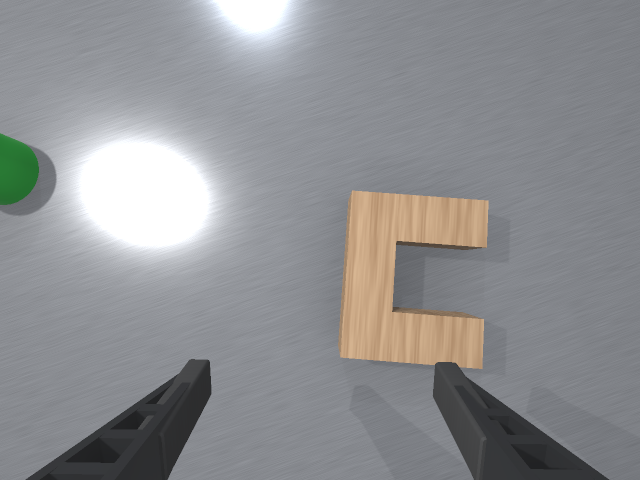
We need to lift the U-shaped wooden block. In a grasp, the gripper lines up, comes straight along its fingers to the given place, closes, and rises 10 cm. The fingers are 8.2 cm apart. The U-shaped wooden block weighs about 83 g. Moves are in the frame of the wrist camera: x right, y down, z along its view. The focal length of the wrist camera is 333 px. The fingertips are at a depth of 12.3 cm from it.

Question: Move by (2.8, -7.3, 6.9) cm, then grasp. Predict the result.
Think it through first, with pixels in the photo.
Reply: Open fingertips: (298, 201) and (441, 202)
Their height above the table: 2.1 cm
Way in: a finger hits the U-shaped wooden block at (457, 216).
Answer: A finger hits the U-shaped wooden block on the way in.

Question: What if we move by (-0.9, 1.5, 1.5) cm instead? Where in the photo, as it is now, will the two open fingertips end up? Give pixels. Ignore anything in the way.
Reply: (202, 398) and (400, 401)

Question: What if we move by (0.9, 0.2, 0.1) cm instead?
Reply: (236, 383) and (457, 385)
